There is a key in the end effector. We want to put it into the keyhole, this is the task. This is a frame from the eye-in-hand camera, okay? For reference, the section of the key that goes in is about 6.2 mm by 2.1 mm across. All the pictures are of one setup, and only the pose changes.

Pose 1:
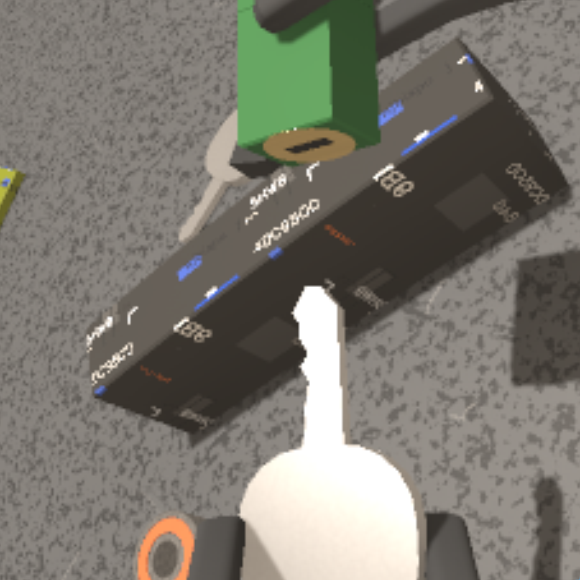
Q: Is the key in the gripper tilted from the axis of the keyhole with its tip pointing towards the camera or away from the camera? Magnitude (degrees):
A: away, 3°
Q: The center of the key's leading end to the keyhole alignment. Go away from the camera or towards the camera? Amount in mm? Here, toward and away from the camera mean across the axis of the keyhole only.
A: away, 2 mm
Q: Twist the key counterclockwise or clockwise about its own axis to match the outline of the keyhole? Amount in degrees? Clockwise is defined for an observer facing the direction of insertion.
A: counterclockwise, 9°
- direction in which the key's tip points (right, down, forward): [-0.05, -1.00, 0.01]
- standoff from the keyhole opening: 20 mm

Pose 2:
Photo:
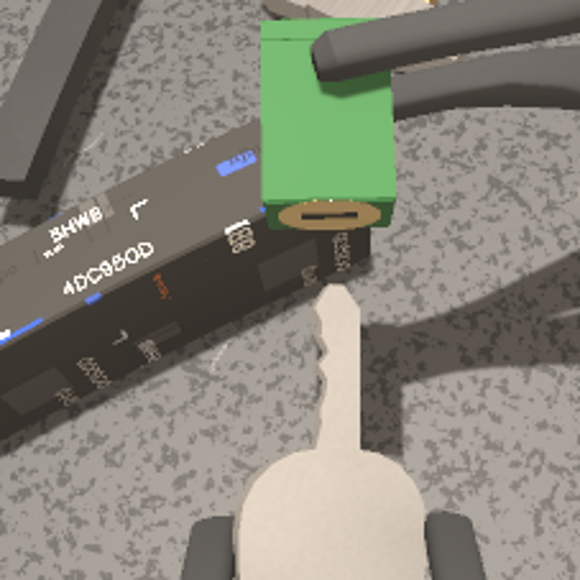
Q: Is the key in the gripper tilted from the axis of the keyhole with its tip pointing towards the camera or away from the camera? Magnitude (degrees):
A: towards, 2°
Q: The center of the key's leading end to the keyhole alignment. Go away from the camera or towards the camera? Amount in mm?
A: towards, 5 mm
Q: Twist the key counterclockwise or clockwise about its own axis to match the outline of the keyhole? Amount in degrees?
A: counterclockwise, 20°
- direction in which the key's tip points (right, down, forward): [0.01, -1.00, -0.07]
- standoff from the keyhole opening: 7 mm

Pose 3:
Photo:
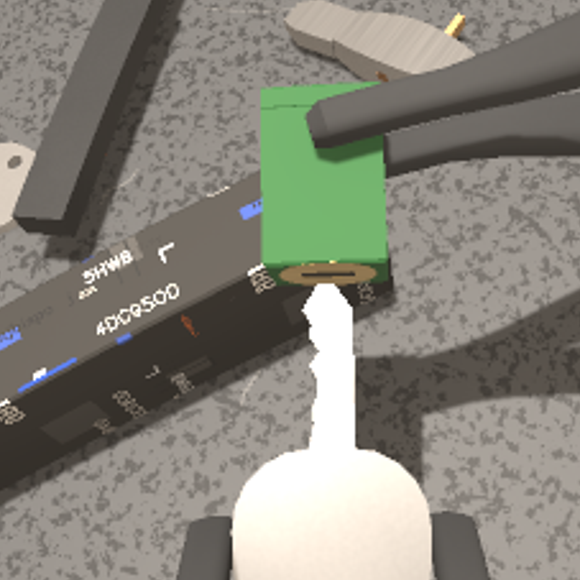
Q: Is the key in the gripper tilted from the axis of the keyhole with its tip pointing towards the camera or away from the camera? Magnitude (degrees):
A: towards, 2°
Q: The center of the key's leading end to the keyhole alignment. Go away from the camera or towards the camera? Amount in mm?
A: away, 3 mm
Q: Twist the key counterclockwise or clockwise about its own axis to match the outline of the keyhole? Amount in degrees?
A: counterclockwise, 4°
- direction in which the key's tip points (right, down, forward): [-0.02, -1.00, -0.06]
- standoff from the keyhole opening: 2 mm

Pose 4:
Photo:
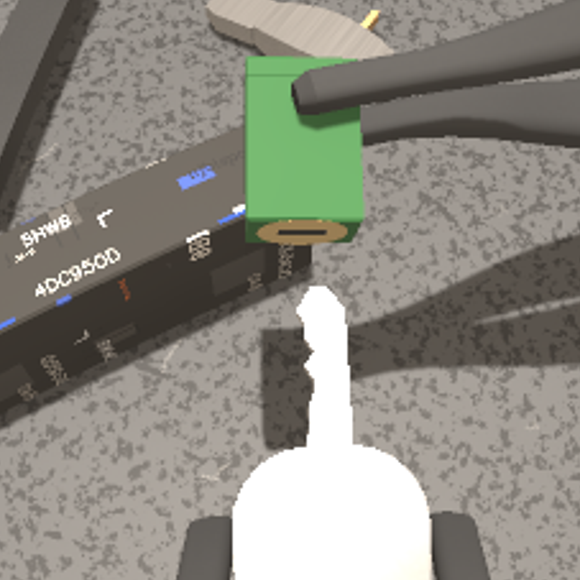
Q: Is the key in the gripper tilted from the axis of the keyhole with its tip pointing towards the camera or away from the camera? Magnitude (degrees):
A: away, 3°
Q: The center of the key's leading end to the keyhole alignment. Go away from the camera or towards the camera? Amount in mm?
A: away, 7 mm
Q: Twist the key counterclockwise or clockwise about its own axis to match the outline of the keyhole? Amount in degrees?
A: clockwise, 1°
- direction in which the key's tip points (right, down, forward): [-0.05, -1.00, 0.01]
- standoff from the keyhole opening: 10 mm

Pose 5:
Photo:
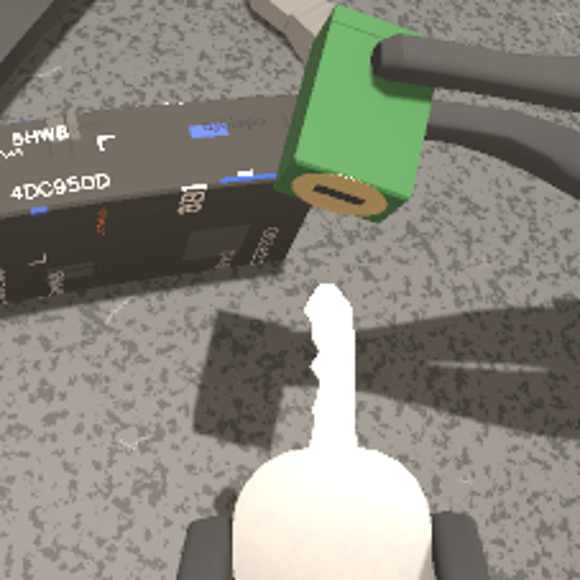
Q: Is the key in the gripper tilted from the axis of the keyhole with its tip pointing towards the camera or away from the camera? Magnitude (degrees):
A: towards, 4°
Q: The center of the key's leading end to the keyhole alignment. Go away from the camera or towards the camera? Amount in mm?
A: towards, 1 mm
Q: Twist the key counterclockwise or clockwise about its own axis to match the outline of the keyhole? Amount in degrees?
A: clockwise, 14°
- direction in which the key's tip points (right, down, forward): [-0.02, -1.00, -0.04]
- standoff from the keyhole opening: 12 mm

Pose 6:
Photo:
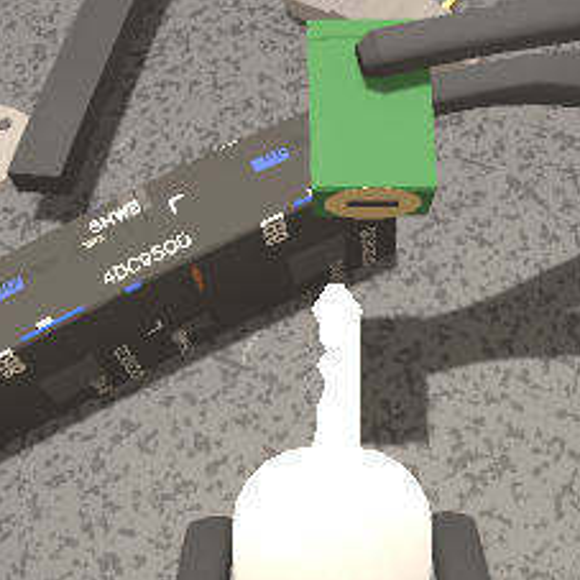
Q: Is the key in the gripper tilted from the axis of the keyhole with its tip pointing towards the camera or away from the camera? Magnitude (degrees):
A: 0°
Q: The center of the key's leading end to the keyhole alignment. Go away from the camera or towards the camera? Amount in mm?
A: 0 mm
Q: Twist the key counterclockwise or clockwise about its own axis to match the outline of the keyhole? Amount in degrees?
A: 0°
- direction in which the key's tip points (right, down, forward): [0.02, -1.00, -0.03]
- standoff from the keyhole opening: 11 mm

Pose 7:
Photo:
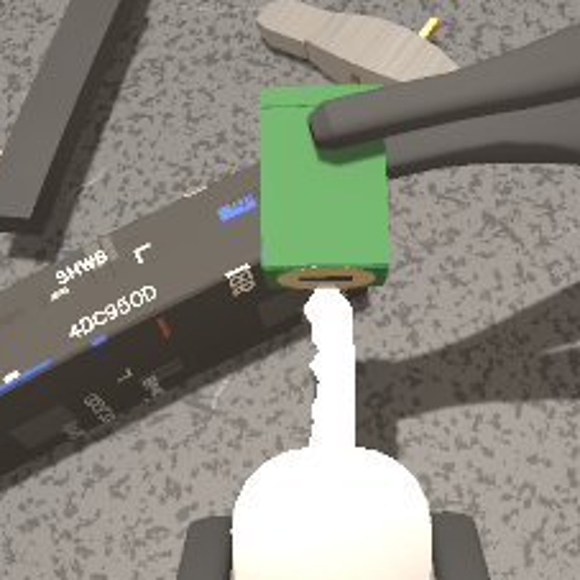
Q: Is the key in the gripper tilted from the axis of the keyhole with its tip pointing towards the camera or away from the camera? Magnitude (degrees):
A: 0°
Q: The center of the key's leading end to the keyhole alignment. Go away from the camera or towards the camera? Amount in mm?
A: 0 mm
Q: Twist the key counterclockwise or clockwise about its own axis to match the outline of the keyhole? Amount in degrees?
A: 0°
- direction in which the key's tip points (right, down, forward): [-0.02, -1.00, -0.04]
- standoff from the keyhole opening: 1 mm

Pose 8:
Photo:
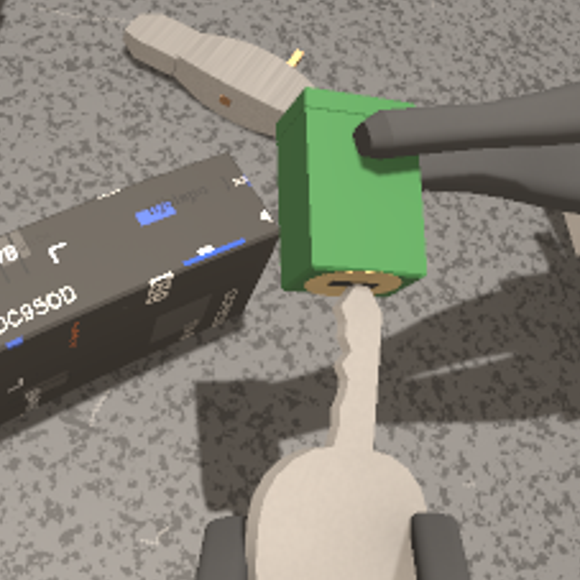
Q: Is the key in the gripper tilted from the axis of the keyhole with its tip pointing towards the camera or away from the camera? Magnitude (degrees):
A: towards, 3°
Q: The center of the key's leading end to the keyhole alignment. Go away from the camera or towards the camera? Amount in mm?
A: away, 1 mm
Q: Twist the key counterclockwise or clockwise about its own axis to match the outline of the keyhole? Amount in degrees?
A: counterclockwise, 9°
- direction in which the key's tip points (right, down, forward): [0.07, -1.00, -0.05]
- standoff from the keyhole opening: 1 mm
